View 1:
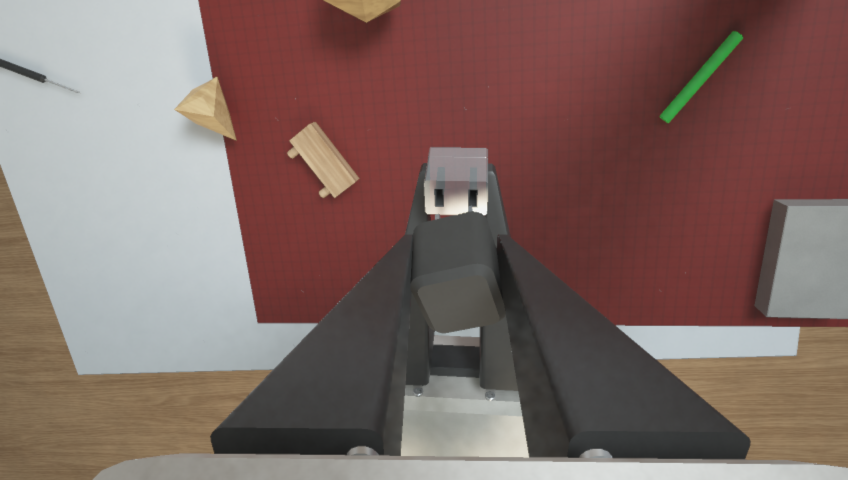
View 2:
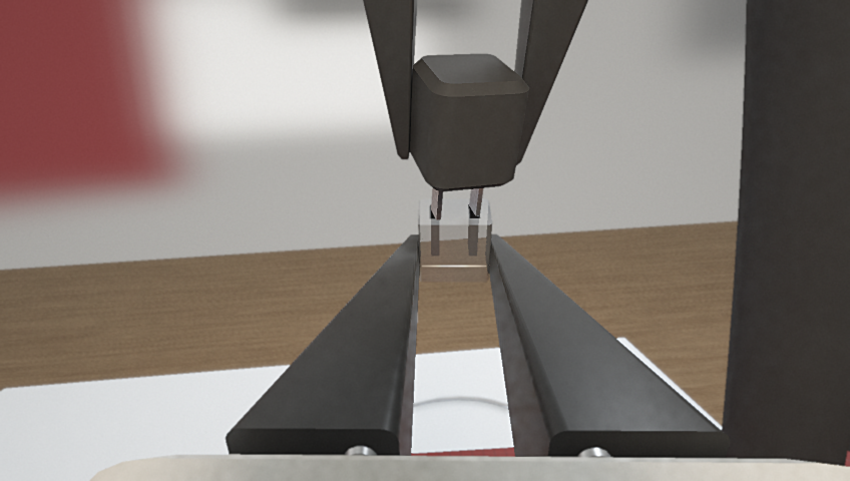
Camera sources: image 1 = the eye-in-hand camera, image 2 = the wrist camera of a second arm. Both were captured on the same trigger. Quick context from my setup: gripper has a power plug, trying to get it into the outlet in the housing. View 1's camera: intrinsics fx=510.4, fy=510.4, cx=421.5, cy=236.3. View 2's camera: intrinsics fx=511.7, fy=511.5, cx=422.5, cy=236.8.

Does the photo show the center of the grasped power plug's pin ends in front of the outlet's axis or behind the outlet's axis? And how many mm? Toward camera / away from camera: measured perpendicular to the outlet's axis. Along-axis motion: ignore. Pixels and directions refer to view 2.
6 mm in front

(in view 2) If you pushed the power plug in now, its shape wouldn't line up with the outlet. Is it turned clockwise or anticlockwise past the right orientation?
It's turned anticlockwise past it.

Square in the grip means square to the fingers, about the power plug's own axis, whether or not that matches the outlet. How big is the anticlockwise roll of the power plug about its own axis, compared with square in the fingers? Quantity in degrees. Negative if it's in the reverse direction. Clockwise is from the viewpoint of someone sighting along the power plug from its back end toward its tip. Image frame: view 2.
17

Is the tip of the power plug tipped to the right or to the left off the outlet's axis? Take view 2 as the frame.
left

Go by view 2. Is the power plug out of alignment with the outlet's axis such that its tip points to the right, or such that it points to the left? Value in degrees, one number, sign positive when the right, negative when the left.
-4

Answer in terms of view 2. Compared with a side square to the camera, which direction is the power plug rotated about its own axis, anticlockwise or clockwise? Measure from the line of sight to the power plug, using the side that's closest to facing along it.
anticlockwise
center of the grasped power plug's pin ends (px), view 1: [455, 215]
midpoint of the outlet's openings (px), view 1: [455, 198]
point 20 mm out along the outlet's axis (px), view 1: [453, 232]
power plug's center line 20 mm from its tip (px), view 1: [457, 251]
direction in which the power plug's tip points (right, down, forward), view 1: [0.02, -0.65, 0.76]
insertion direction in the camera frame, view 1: [0.09, -0.65, 0.76]
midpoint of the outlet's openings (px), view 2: [454, 211]
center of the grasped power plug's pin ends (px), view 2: [455, 213]
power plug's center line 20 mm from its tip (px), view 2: [461, 155]
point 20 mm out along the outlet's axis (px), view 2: [455, 156]
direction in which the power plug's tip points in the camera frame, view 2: [-0.05, 0.81, 0.58]
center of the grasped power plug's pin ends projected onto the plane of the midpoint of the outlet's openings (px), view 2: [455, 221]
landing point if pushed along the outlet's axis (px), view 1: [455, 210]

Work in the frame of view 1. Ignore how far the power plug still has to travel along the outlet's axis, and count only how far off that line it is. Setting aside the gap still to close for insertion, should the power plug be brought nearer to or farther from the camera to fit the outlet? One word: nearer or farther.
nearer

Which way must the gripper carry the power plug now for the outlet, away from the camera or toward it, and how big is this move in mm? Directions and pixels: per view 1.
Toward the camera, 6 mm.
